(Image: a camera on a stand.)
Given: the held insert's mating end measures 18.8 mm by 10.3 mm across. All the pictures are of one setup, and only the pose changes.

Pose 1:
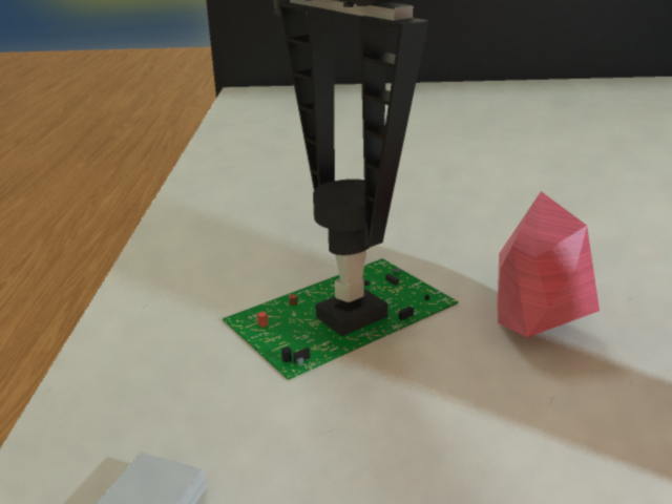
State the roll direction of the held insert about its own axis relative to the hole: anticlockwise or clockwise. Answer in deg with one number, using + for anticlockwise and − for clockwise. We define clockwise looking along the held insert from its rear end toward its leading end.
0

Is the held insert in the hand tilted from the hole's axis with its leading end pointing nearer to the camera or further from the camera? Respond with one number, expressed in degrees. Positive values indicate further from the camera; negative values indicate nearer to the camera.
0

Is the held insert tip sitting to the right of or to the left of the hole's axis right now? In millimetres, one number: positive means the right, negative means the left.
0

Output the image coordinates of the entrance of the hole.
[351, 303]

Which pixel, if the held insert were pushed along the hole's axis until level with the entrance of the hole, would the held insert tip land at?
[351, 303]

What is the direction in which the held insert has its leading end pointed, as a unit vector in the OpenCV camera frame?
[0.03, 0.89, 0.46]

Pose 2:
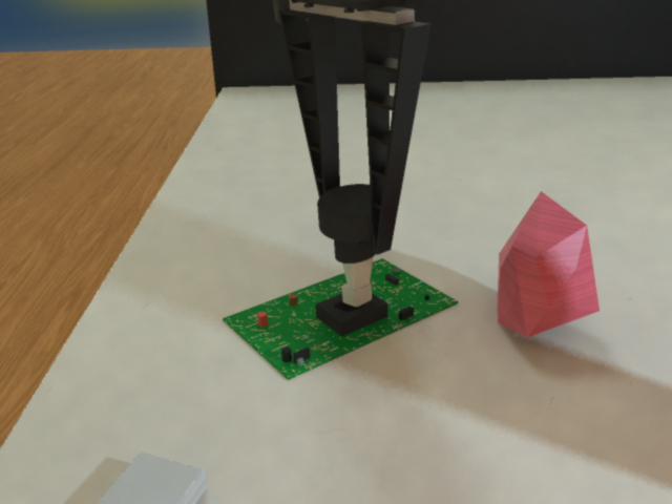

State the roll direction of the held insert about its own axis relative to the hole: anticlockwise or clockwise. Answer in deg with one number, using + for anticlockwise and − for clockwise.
0

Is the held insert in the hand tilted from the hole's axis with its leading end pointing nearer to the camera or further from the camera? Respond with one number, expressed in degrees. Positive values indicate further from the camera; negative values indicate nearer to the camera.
5

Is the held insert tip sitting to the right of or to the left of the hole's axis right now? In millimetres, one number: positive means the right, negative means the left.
5

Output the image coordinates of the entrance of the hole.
[351, 303]

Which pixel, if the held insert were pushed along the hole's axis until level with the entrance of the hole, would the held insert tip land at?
[359, 305]

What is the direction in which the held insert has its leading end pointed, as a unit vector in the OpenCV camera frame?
[0.06, 0.85, 0.53]

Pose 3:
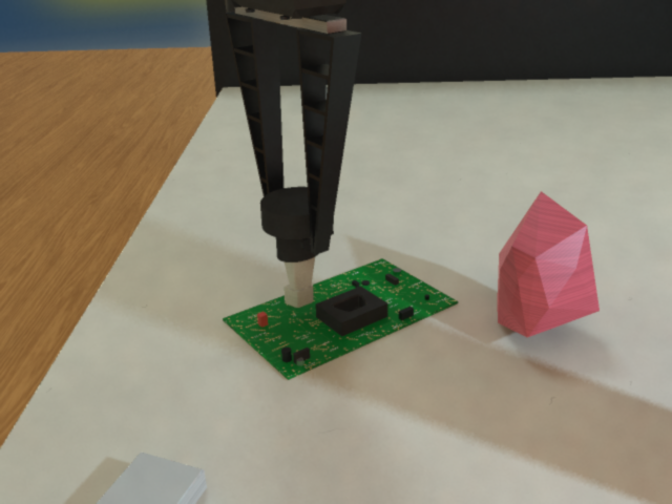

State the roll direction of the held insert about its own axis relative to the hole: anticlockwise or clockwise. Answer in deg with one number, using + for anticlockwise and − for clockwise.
0

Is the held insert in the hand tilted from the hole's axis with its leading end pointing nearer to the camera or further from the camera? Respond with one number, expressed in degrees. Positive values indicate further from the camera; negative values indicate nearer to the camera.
1

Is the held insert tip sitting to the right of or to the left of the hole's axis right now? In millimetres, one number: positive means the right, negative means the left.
-32

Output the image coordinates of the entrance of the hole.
[351, 303]

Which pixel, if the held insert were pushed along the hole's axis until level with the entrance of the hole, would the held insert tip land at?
[301, 302]

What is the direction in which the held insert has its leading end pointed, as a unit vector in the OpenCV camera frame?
[0.02, 0.88, 0.47]

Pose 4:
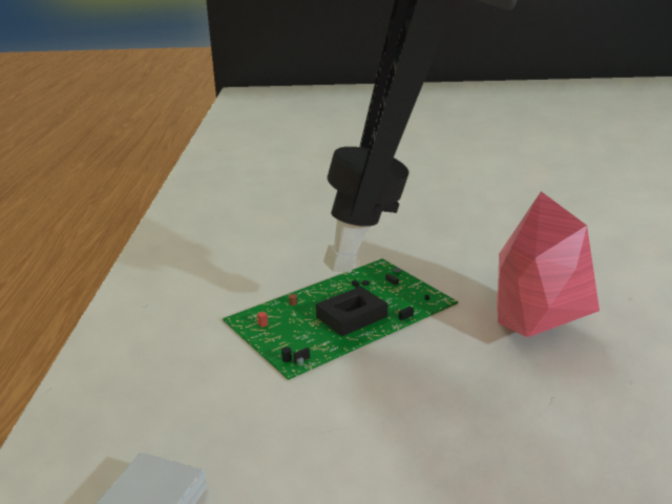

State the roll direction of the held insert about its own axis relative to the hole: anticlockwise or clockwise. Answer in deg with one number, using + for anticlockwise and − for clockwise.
-20

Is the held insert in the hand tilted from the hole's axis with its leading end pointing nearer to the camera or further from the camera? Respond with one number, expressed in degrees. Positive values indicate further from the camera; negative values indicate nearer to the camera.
2

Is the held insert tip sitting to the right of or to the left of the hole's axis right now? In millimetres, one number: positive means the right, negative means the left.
-7

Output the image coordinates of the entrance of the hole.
[351, 303]

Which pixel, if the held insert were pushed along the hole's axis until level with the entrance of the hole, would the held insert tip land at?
[340, 308]

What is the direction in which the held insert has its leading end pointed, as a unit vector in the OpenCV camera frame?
[-0.25, 0.84, 0.48]
